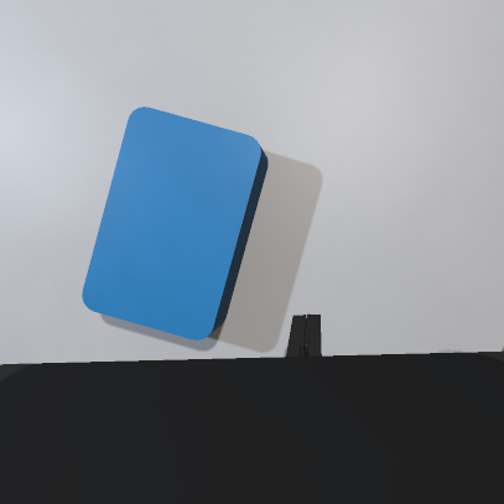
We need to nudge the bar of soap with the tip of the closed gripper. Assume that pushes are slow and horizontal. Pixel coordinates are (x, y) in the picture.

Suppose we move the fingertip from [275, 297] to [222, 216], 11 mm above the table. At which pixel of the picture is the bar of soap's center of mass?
[180, 225]

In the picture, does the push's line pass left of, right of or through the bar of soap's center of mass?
Right of it

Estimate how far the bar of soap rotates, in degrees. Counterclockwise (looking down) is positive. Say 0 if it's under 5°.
18
